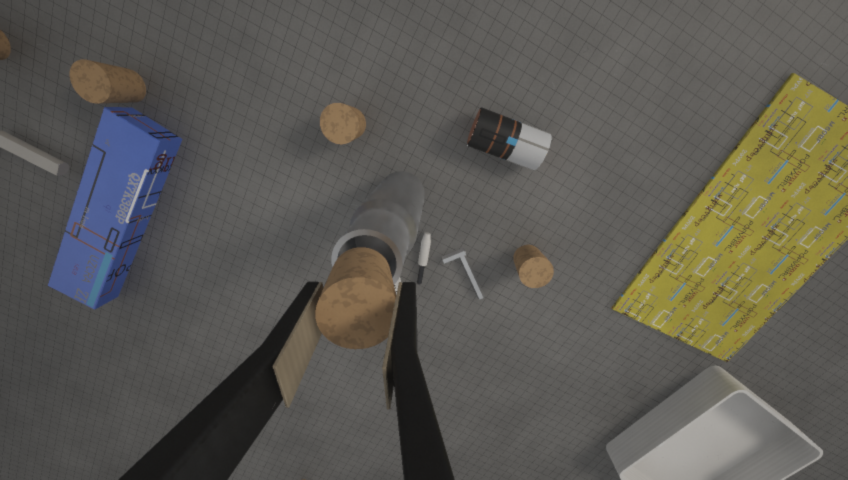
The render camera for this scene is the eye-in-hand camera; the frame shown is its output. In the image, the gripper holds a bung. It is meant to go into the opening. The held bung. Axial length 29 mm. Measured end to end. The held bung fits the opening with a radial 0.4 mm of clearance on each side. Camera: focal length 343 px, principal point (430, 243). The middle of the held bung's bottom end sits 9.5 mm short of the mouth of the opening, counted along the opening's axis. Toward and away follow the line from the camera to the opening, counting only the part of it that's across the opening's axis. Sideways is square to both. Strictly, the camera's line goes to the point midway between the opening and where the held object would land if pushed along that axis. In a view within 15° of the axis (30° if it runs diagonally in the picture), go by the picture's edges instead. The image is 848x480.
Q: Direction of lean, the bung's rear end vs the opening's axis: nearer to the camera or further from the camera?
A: Nearer
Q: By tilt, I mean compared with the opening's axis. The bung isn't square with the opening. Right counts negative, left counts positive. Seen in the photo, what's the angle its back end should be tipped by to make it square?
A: 9°
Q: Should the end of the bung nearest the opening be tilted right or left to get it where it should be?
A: right
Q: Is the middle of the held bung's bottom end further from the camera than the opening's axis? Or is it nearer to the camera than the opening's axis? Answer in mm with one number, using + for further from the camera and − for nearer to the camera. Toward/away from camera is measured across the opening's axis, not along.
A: 0.3
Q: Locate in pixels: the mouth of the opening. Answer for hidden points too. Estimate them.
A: (366, 263)
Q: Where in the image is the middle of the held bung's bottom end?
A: (361, 274)
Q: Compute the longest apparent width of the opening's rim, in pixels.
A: 60 px
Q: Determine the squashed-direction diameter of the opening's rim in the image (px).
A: 53 px
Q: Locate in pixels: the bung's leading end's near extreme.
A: (373, 249)
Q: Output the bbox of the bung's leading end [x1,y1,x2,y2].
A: [332, 247, 390, 299]
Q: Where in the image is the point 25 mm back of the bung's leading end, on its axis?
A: (358, 307)
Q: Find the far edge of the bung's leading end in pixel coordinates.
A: (350, 297)
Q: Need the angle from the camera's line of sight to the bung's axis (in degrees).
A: 25°
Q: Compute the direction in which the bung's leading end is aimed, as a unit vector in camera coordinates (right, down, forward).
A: [-0.15, -0.33, 0.93]
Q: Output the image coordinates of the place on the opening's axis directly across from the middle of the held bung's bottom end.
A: (361, 273)
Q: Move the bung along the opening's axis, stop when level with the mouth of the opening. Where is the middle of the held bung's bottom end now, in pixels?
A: (366, 263)
